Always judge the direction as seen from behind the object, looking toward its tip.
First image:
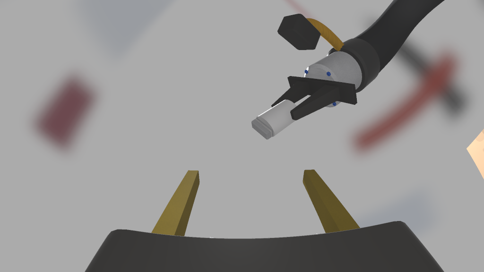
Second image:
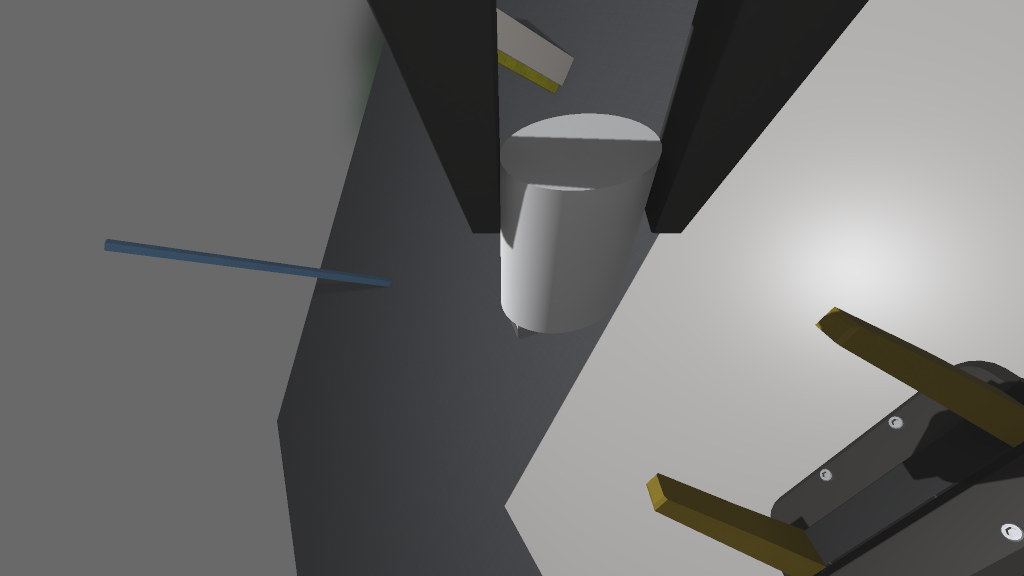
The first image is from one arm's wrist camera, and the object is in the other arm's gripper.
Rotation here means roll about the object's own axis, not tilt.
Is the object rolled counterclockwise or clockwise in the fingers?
Counterclockwise
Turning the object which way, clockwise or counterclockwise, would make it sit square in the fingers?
Clockwise
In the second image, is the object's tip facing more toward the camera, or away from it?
Away
